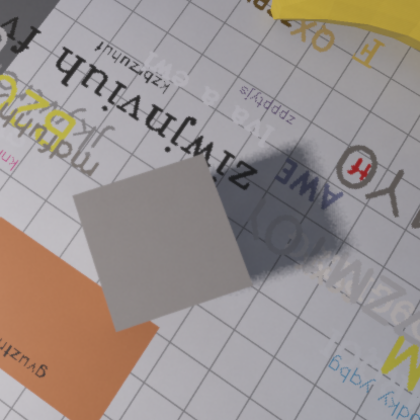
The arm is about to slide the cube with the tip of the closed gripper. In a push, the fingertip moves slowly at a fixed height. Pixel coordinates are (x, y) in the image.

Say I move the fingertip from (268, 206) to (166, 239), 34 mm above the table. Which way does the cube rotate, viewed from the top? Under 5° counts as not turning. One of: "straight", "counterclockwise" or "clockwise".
straight
